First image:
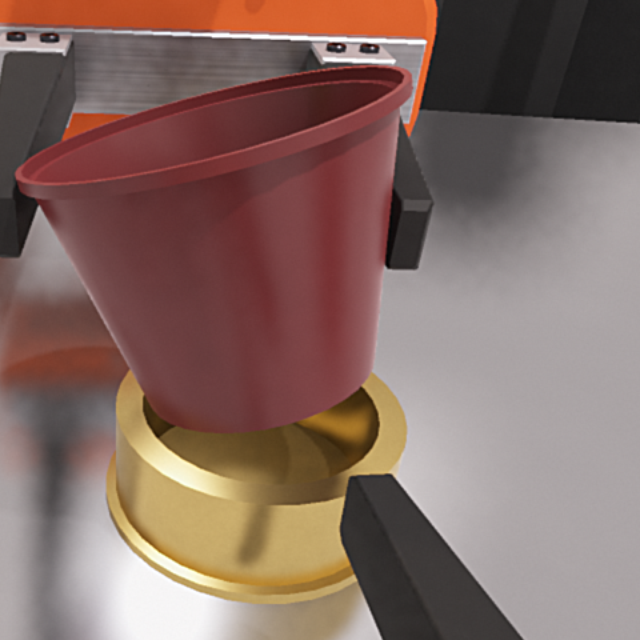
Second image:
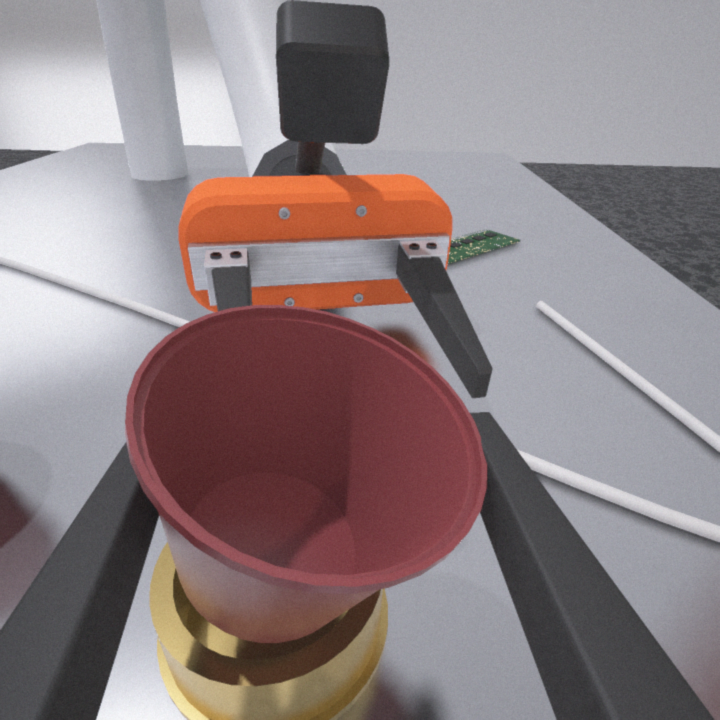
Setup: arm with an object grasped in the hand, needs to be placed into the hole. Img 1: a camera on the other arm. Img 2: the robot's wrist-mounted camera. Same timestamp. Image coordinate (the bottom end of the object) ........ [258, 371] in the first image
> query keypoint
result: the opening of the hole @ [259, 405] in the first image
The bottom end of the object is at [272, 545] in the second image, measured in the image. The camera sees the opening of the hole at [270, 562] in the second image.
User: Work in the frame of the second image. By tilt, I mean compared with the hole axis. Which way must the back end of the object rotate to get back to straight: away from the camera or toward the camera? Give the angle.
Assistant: Away from the camera, 11°
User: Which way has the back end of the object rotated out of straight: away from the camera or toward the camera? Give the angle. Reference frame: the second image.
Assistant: Toward the camera, 11°
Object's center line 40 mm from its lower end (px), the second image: [316, 427]
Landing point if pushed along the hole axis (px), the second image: [274, 565]
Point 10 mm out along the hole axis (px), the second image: [266, 534]
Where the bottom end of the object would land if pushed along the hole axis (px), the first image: [254, 403]
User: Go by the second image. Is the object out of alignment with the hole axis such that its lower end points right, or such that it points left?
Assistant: Left
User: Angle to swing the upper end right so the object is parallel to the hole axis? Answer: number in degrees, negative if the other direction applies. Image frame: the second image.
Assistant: -14
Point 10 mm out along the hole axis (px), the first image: [265, 360]
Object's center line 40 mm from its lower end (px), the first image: [211, 149]
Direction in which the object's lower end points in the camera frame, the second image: [-0.31, 0.74, 0.59]
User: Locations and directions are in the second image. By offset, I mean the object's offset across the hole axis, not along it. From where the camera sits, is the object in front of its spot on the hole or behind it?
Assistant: in front
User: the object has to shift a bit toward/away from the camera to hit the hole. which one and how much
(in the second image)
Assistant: away, 1 mm
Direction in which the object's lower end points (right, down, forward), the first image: [0.24, 0.86, 0.45]
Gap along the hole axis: 0.7 cm
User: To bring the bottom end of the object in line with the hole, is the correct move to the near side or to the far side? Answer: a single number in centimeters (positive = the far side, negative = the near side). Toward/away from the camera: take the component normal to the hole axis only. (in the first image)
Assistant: -0.1
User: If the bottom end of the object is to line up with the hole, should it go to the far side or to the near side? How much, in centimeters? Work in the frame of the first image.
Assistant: Near side, 0.1 cm
